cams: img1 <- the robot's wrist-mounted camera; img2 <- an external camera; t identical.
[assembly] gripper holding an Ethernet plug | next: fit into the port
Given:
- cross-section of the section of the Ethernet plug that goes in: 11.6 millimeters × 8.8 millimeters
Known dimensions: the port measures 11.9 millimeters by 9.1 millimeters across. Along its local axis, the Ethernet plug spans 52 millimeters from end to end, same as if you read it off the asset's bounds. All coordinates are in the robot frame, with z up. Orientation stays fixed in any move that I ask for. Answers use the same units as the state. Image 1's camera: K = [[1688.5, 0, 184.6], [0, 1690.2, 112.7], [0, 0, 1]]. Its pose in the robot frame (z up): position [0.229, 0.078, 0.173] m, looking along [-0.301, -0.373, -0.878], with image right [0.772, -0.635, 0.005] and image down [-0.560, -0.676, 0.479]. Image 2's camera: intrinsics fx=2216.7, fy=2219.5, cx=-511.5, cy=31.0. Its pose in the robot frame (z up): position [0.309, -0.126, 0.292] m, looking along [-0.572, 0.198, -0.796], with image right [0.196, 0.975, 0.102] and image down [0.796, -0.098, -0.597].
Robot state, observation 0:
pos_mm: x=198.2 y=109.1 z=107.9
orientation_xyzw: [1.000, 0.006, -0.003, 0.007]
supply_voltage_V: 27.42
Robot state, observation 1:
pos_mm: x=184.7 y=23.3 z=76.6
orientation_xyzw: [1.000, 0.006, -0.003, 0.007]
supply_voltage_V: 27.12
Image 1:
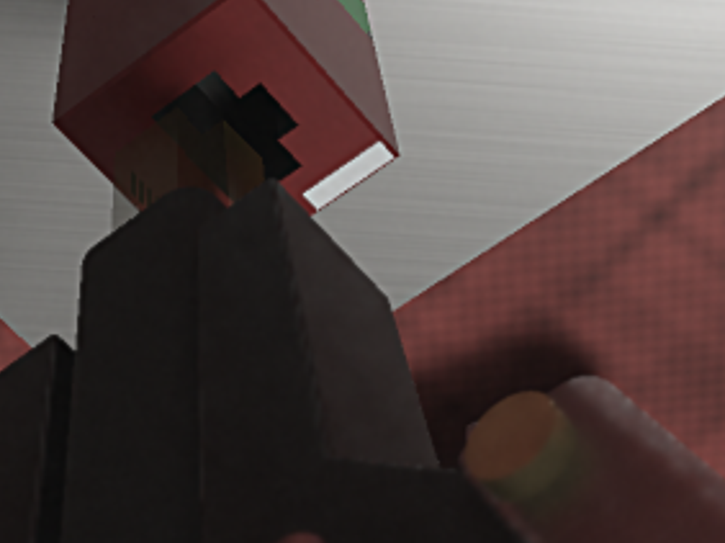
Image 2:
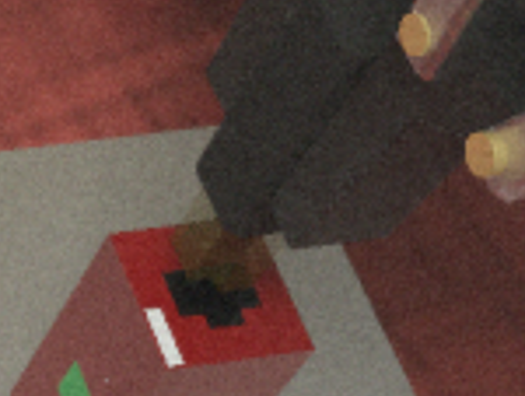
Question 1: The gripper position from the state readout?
x=184.7 y=23.3 z=76.6
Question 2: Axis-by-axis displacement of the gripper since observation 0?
x=-13.5 y=-85.8 z=-31.3
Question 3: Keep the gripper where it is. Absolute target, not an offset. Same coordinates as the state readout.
x=184.7 y=23.3 z=76.6
